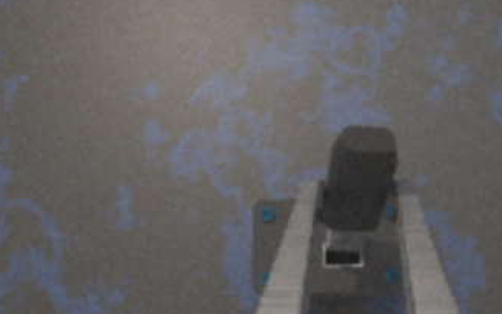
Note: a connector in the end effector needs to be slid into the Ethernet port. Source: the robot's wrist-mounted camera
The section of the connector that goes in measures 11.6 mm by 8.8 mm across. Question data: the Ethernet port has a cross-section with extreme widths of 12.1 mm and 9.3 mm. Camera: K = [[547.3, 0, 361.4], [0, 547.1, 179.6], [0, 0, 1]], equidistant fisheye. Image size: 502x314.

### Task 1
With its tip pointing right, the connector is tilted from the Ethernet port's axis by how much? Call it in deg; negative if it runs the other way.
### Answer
-9.2
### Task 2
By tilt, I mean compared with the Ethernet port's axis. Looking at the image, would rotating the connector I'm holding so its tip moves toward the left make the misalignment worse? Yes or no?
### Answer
Yes
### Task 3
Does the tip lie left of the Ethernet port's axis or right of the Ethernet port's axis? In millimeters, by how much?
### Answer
right, 0.7 mm
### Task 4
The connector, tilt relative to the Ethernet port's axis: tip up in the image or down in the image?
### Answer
down
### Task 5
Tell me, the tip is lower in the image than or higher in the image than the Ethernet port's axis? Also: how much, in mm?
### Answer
higher, 3.6 mm
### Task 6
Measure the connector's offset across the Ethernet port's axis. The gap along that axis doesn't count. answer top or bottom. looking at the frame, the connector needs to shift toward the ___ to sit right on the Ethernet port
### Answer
bottom
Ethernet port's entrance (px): (342, 255)
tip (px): (344, 243)
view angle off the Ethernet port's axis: 7.3 degrees
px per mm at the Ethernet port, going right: 3.0
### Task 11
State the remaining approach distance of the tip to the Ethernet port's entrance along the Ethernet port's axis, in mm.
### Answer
Can't tell exactly when looking along the axis: probably 0 to 9 mm. A look from the side would settle it.
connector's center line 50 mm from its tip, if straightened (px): (335, 214)
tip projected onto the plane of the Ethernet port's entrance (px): (344, 244)
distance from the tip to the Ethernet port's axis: 3.7 mm
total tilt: 27.0 degrees
